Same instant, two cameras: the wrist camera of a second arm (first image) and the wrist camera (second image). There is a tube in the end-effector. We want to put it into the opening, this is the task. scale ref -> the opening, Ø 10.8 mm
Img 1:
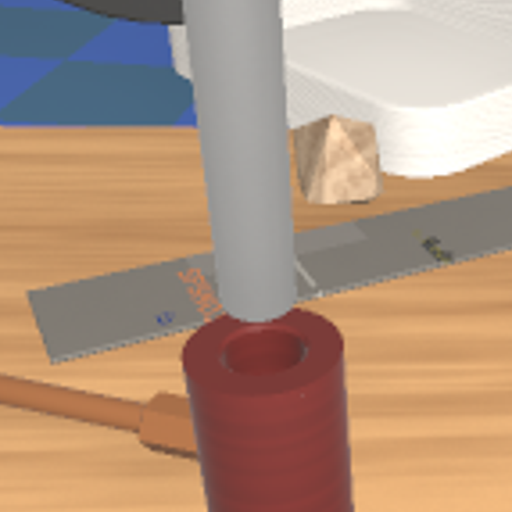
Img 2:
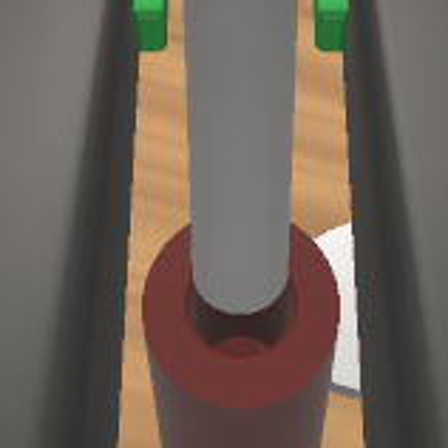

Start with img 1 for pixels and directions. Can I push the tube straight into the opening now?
Not yet. Swing the tube's upper end 11° farther from the camera, pivoting on its leading end. Then guide it straight in.
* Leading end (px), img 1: [258, 296]
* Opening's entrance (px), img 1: [263, 348]
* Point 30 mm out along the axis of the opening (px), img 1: [239, 137]
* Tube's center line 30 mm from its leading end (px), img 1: [240, 92]
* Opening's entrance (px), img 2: [241, 303]
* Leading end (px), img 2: [240, 270]
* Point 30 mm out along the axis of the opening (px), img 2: [241, 167]
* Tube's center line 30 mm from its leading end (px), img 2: [240, 61]
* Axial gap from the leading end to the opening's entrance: 0.0082 m
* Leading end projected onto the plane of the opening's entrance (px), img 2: [240, 302]
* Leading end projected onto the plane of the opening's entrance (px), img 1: [264, 348]
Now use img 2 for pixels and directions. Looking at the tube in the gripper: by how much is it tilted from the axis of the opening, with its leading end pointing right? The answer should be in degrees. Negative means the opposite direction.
0
